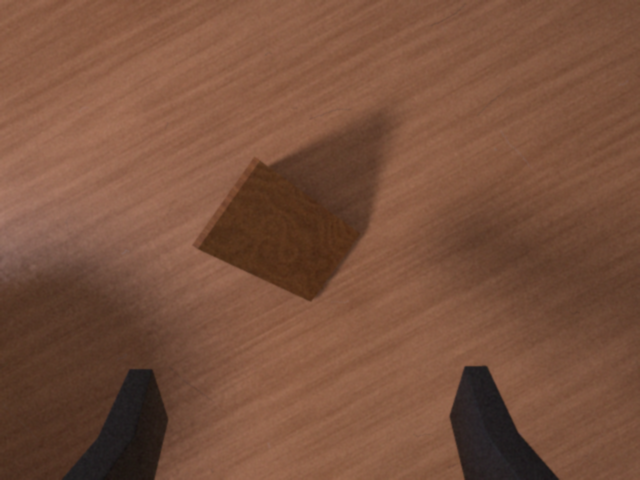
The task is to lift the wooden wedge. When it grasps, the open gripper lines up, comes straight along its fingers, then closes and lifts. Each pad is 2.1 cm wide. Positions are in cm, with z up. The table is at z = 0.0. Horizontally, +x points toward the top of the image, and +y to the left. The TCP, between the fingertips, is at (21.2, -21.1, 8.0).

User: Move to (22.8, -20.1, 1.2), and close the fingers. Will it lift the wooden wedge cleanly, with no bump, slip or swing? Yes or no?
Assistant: No

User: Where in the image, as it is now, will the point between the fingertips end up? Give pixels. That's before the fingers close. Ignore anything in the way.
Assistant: (280, 281)

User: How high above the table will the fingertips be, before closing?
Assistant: 1.2 cm
